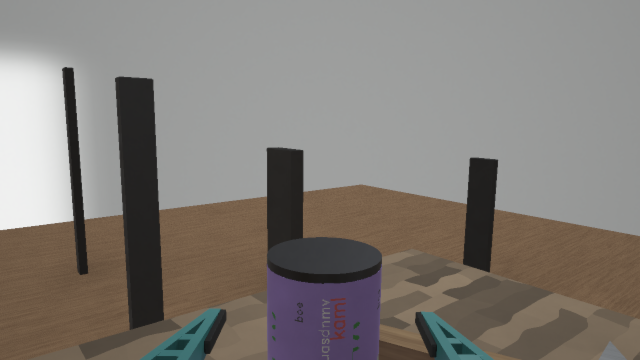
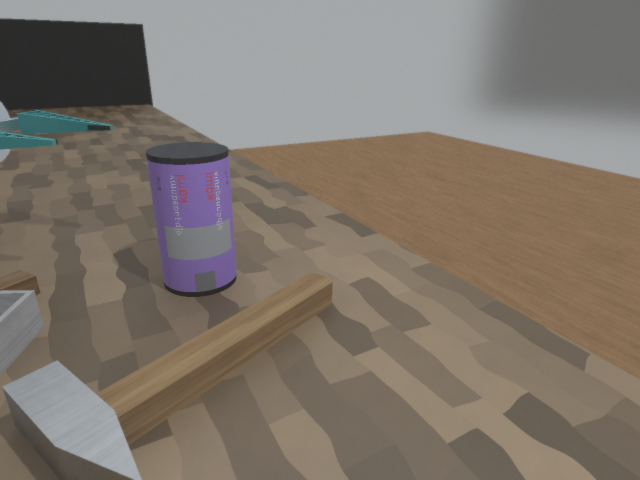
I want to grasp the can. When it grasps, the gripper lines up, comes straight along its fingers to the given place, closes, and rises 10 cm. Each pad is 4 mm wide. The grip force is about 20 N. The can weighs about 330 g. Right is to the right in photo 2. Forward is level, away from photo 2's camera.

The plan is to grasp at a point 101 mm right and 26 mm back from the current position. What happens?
The fingers miss it, and close on air.
